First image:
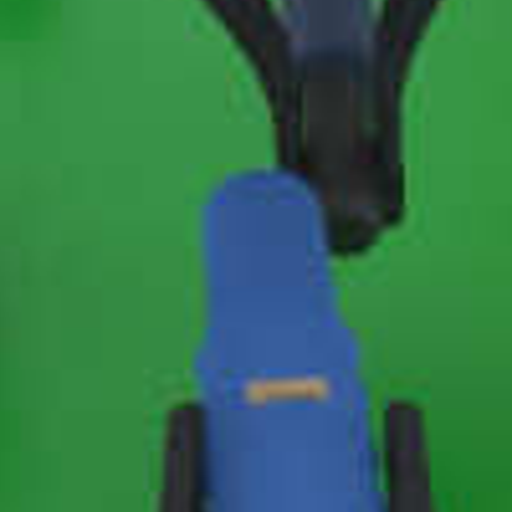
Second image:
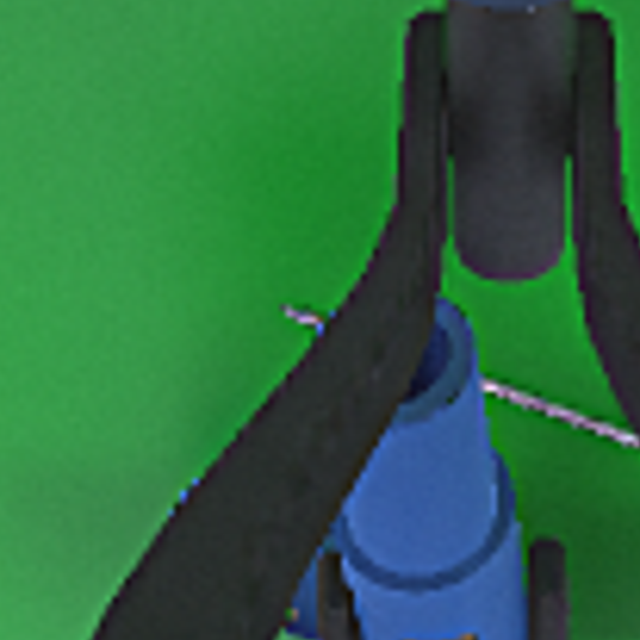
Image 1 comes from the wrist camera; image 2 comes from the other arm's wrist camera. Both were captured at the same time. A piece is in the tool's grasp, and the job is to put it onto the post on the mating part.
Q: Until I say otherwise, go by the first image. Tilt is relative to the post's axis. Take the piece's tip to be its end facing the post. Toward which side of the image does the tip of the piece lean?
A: Left

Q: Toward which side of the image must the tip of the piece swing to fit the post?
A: Right

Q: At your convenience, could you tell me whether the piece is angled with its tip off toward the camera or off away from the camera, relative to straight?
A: Toward

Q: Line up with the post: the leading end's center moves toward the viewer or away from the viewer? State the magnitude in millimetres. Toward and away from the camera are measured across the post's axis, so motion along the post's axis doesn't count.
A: Away, 5.9 mm

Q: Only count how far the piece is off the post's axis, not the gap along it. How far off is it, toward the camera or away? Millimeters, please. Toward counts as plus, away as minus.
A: +5.9 mm

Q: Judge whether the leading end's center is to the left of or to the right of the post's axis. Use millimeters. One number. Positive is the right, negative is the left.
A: -8.9

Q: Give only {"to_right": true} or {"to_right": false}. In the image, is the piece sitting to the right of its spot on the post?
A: {"to_right": false}

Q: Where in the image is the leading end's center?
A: [261, 216]

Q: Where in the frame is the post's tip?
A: [345, 235]

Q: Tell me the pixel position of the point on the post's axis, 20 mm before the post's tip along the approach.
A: [355, 356]

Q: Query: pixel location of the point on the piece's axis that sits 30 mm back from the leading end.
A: [285, 425]

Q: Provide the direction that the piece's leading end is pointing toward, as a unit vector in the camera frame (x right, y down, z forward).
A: [-0.09, -0.71, 0.69]

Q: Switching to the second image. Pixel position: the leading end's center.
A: [391, 353]

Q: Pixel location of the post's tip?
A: [509, 250]

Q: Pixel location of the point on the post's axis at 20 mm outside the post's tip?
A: [509, 404]

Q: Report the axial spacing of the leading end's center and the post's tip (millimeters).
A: 4.1 mm

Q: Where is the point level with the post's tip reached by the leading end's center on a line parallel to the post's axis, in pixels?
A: [388, 319]

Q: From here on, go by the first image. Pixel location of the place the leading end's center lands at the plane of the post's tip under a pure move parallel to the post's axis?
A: [261, 193]
